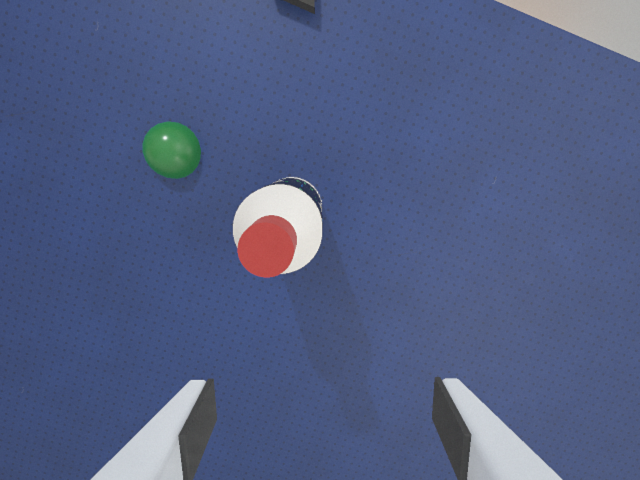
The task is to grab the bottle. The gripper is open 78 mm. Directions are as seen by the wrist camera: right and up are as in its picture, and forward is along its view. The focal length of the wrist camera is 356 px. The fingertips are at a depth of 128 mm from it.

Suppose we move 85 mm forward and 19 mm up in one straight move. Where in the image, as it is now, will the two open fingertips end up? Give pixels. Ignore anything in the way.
[258, 302] and [388, 301]

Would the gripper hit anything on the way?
No
